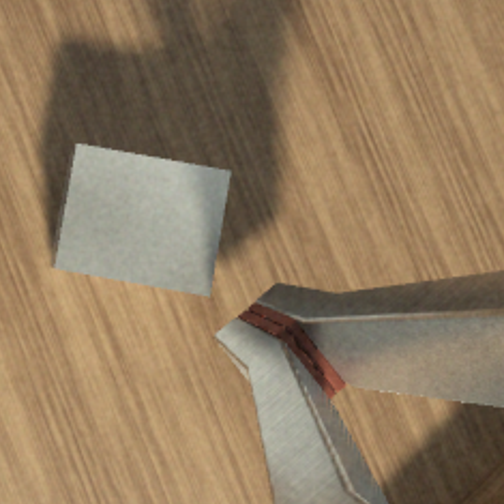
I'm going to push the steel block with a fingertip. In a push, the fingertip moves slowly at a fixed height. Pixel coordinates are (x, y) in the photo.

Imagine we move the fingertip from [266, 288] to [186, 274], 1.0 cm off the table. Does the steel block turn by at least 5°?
Yes

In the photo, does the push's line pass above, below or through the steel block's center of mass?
Below it

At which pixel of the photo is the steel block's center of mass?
[134, 221]
